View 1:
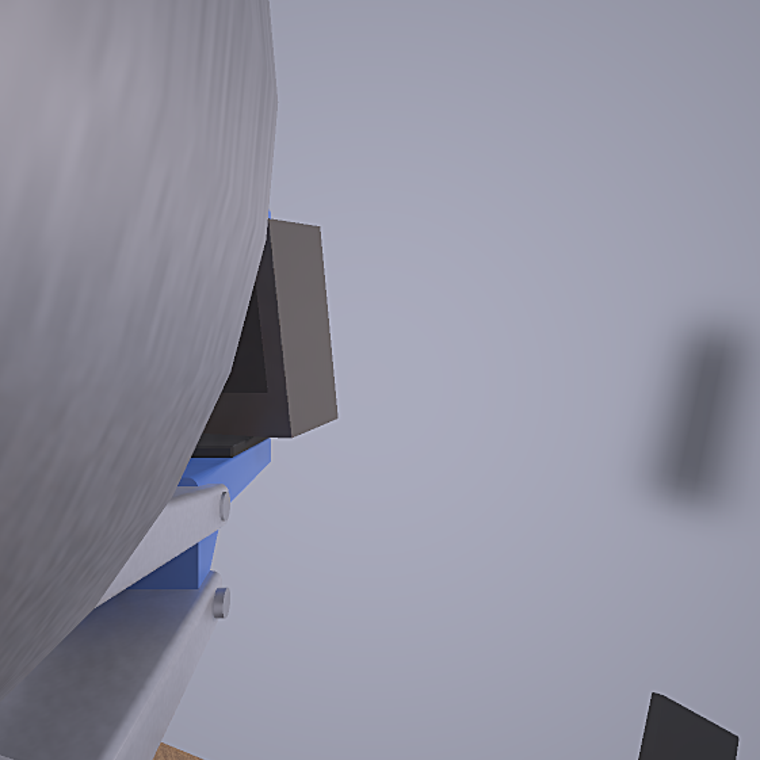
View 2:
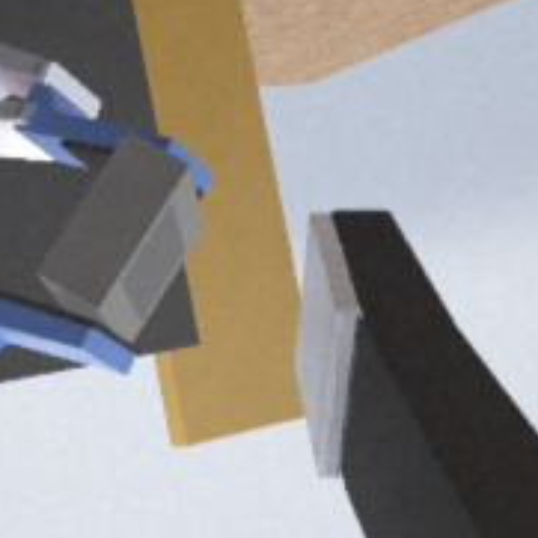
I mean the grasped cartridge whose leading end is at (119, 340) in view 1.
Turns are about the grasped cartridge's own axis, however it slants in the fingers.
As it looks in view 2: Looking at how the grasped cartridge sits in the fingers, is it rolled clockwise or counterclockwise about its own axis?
clockwise

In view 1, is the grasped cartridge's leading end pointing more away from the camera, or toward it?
away

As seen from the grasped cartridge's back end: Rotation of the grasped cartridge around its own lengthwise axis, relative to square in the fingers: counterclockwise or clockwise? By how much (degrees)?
9° counterclockwise

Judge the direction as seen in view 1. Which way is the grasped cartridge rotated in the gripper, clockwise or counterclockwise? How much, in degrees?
9° counterclockwise

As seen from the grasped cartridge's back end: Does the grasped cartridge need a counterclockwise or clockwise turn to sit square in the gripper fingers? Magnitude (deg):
9° clockwise
